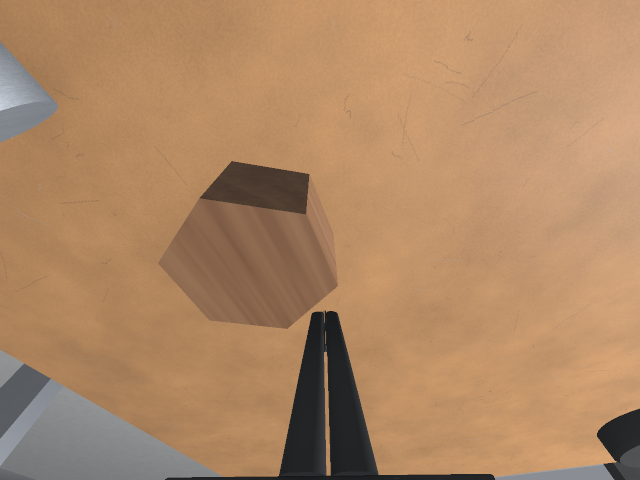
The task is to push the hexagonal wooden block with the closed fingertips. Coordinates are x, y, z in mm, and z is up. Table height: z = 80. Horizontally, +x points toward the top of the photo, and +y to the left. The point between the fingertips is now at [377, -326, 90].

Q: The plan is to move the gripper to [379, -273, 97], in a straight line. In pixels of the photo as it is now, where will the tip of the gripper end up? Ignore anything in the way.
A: [224, 323]

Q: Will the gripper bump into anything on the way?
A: No
